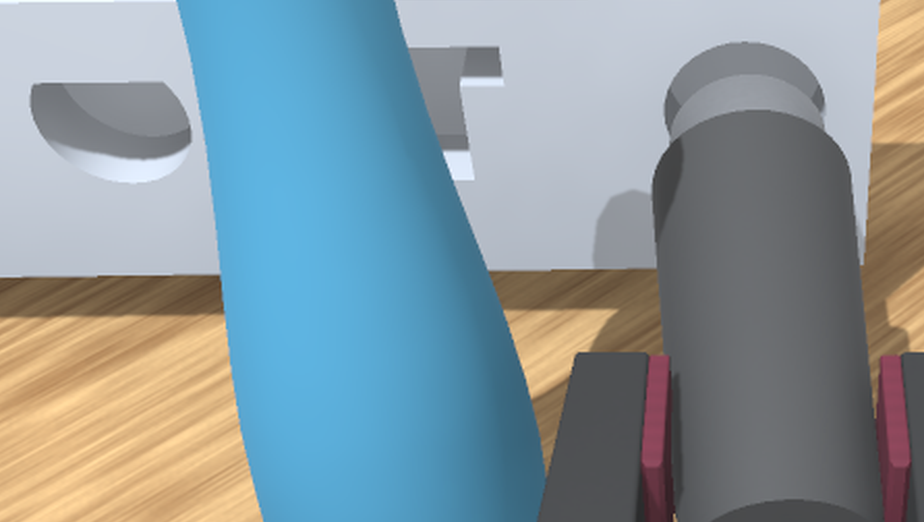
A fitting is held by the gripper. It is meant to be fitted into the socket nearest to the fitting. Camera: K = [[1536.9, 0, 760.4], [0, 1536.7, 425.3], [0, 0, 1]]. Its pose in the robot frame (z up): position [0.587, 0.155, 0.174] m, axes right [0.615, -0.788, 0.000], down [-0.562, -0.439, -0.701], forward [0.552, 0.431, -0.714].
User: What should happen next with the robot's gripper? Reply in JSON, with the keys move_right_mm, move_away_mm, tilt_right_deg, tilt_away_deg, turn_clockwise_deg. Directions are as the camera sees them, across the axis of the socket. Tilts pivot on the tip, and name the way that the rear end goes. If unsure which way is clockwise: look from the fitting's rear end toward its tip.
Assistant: {"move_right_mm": -0.2, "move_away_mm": -0.2, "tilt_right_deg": -2, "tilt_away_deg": -4, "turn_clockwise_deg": 0}
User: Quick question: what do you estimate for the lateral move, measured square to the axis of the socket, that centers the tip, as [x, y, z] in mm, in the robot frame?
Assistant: [-0.1, 0.2, 0.2]
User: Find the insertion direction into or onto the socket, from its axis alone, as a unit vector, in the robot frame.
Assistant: [0.77, 0.63, 0.00]
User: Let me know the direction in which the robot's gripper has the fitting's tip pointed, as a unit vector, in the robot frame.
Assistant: [0.75, 0.66, 0.07]
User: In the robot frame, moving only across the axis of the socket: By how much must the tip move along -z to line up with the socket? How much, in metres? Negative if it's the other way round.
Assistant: -0.0002
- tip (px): (747, 135)
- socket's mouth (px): (744, 112)
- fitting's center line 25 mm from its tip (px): (759, 280)
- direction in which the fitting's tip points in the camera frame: [-0.06, -0.76, 0.65]
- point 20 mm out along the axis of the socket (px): (747, 213)
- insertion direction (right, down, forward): [-0.02, -0.71, 0.70]
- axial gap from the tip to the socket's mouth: 0.0043 m
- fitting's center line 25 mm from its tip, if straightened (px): (750, 268)
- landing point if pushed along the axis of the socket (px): (746, 114)
